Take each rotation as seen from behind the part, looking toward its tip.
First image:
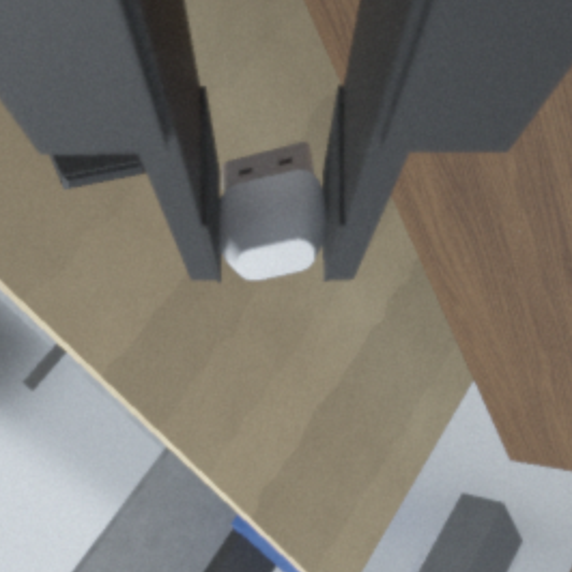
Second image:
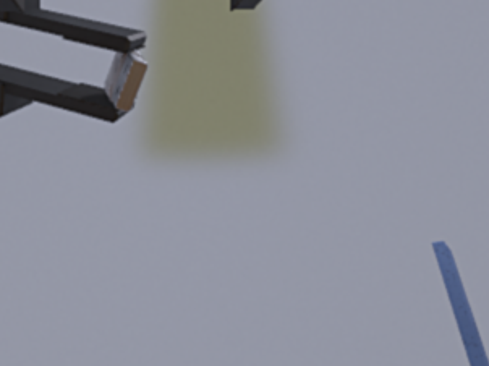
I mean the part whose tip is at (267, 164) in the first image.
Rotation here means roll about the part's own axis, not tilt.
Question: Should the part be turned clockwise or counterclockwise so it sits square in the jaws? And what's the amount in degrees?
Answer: clockwise, 13°

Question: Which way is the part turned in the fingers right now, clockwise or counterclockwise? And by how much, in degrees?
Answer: counterclockwise, 13°
